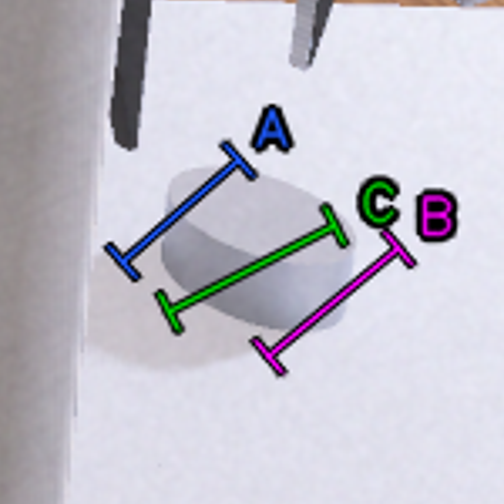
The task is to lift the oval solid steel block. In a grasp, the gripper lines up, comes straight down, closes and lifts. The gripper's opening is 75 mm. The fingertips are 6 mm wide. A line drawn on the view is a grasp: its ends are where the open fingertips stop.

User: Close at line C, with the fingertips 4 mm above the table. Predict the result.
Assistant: It's held firmly, and lifts cleanly.
